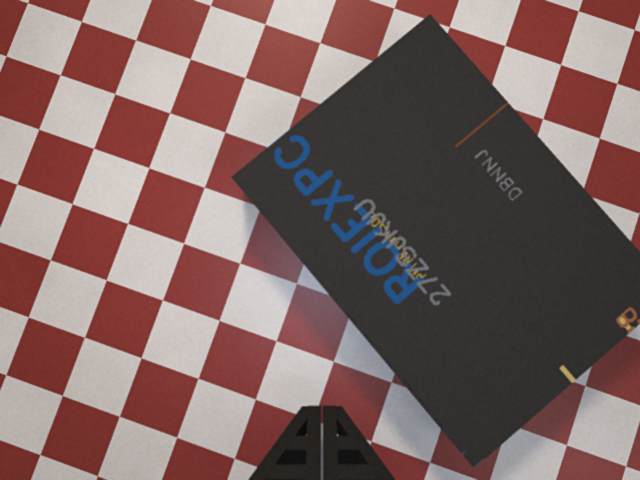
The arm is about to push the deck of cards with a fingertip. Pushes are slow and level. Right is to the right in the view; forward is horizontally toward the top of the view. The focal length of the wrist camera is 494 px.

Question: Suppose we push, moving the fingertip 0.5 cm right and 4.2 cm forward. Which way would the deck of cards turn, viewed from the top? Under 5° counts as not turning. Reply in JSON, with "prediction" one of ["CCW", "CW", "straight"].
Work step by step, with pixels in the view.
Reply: The push goes from [321, 412] to [339, 248].
In the view, it goes mostly up.
The center of mass is at [442, 237].
The push's line passes left of the center of mass.
Pushing up, left of the center of mass, turns it clockwise.
Answer: {"prediction": "CW"}
